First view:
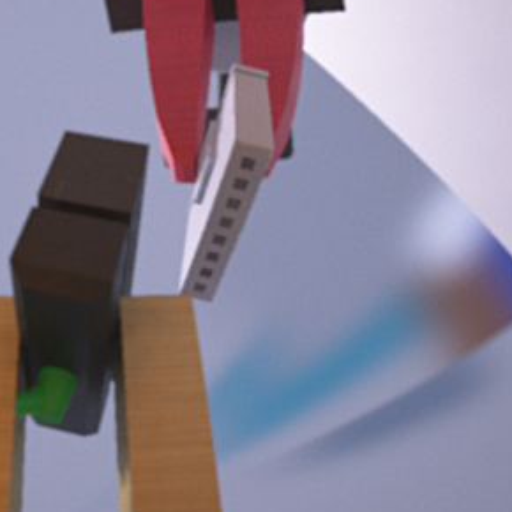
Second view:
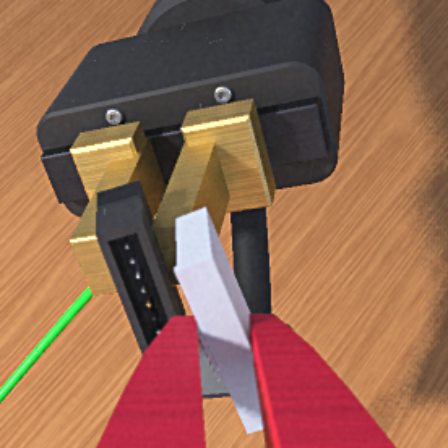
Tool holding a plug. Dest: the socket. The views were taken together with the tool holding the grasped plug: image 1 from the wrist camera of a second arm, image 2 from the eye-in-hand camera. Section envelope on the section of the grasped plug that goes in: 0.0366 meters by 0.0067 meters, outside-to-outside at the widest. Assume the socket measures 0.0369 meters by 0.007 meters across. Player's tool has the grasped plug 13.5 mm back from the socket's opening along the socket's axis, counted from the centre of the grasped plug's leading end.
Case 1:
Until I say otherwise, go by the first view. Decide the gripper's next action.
Swing the plug's rear end 7 degrees nearer to the camera, pivoting on its leading end. Roll it 6 degrees clockwise, as seen from its rear end. Move the plug 19.1 mm to the left and 7.0 mm nearer to the camera. Then guide it straight in.
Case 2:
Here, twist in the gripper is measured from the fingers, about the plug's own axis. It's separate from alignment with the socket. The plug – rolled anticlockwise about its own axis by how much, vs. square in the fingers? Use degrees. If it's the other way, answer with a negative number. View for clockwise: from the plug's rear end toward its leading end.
21
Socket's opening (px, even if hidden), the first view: x=101, y=241
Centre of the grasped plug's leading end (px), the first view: x=222, y=231
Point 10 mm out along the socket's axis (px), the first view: x=114, y=196
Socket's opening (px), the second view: x=146, y=301
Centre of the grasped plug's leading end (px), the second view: x=222, y=285
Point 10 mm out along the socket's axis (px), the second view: x=147, y=325
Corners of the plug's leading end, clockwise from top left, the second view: x=175, y=218, x=205, y=206, x=265, y=348, x=237, y=358
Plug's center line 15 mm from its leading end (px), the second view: x=226, y=317
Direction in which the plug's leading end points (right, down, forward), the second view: [0.02, -0.44, 0.90]
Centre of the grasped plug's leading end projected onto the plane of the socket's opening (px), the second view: x=215, y=254
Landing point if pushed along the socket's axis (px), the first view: x=215, y=292
